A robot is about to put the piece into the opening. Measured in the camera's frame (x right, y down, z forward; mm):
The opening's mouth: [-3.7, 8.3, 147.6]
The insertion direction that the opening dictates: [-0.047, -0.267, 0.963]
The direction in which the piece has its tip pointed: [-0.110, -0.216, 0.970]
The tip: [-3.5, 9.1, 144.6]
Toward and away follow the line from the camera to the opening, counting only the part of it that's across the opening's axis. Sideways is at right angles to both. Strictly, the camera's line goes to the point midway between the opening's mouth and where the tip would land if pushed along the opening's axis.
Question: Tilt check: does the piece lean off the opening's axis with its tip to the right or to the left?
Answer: Left

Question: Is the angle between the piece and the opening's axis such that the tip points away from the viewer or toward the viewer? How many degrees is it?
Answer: Away, 2.7 deg

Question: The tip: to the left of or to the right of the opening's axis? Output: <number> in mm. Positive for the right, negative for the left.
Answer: 0.0
